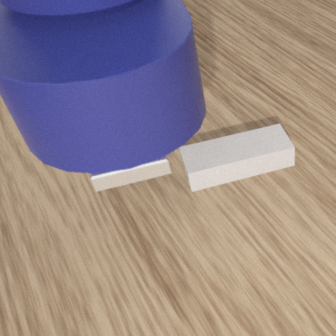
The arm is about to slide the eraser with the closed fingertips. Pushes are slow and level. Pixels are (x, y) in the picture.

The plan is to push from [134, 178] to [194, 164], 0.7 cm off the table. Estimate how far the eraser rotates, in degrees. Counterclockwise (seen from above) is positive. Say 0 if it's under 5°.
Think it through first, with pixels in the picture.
In the picture, it goes mostly right.
The center of mass is at [237, 156].
The push's line passes through the center of mass.
Pushing right, through the center of mass, slides it with almost no turn.
Answer: 0
